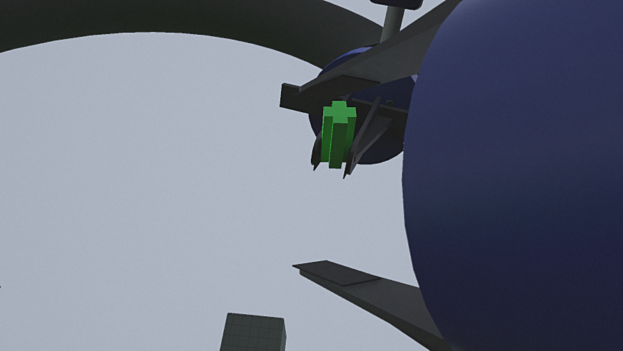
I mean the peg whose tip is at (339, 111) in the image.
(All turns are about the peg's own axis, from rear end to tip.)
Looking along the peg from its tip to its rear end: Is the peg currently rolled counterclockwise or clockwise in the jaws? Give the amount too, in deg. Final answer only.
counterclockwise, 18°
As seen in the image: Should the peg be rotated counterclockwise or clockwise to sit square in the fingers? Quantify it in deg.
clockwise, 18°
